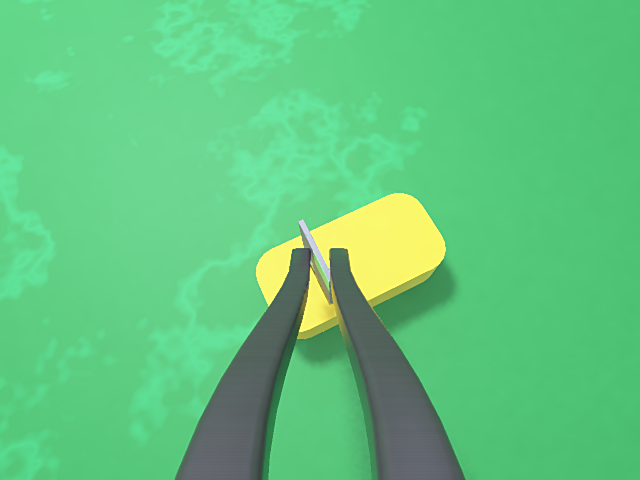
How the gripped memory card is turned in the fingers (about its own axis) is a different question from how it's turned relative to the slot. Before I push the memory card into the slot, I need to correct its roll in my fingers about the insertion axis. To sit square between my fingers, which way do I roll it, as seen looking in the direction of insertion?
Clockwise

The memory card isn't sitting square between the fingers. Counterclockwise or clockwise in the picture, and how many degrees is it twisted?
Counterclockwise, 26°

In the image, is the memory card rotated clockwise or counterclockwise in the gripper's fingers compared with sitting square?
counterclockwise
